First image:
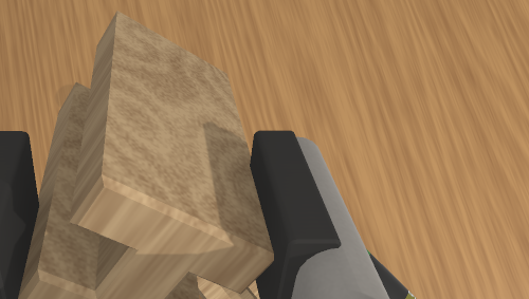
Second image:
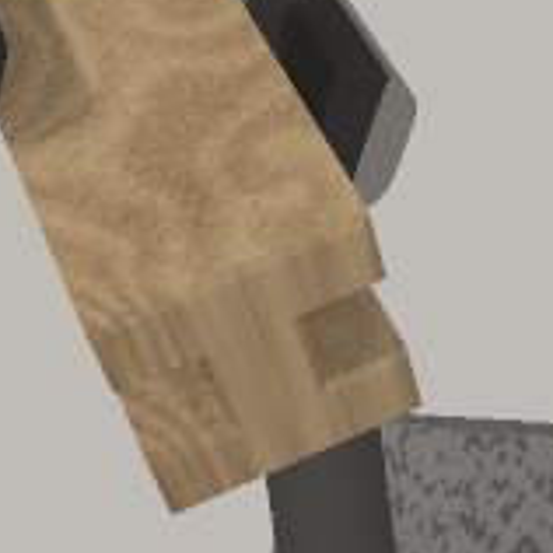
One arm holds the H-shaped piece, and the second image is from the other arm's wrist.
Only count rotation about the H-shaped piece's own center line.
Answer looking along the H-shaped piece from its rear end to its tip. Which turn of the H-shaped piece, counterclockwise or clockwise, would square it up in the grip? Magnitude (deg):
Counterclockwise, 31°

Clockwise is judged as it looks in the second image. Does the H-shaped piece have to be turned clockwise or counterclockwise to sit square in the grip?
Clockwise
